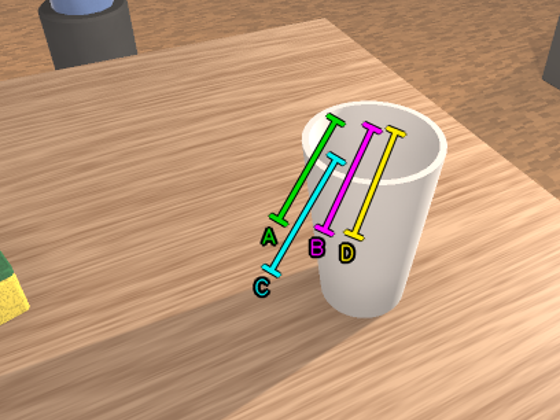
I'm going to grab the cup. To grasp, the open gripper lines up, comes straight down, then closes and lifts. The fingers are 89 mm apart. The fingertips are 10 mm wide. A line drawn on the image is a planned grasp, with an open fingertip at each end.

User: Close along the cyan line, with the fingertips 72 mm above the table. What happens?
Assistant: A finger hits the cup on the way in.
